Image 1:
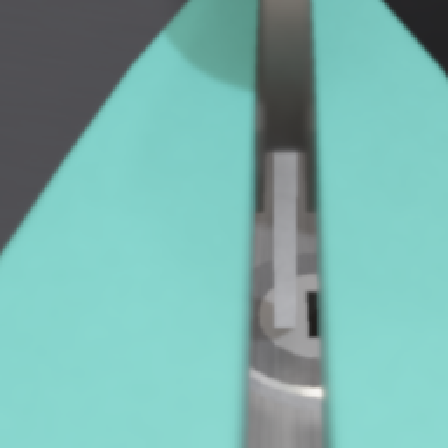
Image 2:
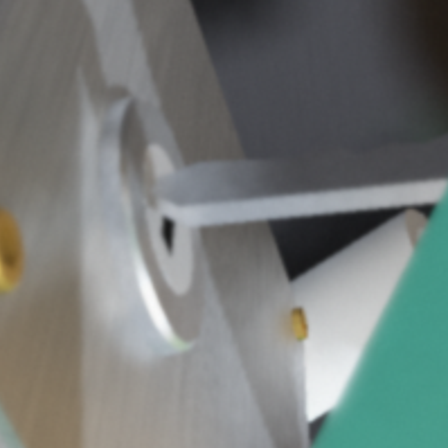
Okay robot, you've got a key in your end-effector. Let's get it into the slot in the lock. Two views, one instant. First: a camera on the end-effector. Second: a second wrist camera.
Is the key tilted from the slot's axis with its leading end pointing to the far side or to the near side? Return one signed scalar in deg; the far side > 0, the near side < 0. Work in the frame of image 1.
16
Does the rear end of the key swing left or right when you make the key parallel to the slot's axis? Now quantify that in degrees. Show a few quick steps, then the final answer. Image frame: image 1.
Leading end at (285,319)
30 mm back along its center line: (285,77)
If it were straight, that would be at (285,26)
The difference has a component of 1.8 px right
At about 11.5 px/mm, that's 1.8 / 11.5 = 0.2 mm
Its rear end leans asin(0.2 / 30) = 0° that way
So: 0°
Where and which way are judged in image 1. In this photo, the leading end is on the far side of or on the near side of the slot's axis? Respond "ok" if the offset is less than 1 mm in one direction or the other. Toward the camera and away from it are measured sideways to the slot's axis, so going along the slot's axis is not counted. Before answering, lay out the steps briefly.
Image 1: leading end at (285,319), slot at (320,313)
Image 2: leading end at (159,193), slot at (168,218)
Let g be the gap along the axis, d the offset away from image 1's camera, and s the offset to the right in image 1
s ≈ -3.5 mm
In image 1 it looks -0.6 mm out along the axis: 0.8 g + 0.6 d + 0.01 s = -0.6
In image 2 it looks -2.0 mm across the axis (down is positive): -0.58 d + 0.82 s = -2.0
Solving: g = 0.4 mm, d = -1.5 mm
So: near side
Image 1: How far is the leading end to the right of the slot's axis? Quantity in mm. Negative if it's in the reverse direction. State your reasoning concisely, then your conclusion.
Leading end at (285,319), slot at (320,313)
Gap along the axis ≈ 0.4 mm
Pushed straight in, it lands at (285,322)
Its miss has a component of 35.6 px left
Scale that way ≈ 10.24 px/mm
Offset = 35.6 / 10.24 = 3.5 mm
So: -3.5
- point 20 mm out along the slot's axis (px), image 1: (322,125)
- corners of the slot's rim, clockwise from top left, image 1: (305,290), (332,290), (336,338), (307,338)
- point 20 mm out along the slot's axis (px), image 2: (411,150)
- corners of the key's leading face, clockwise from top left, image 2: (159,176), (167,195), (158,211), (150,192)
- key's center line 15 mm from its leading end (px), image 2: (345,174)
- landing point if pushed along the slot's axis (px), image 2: (153,195)
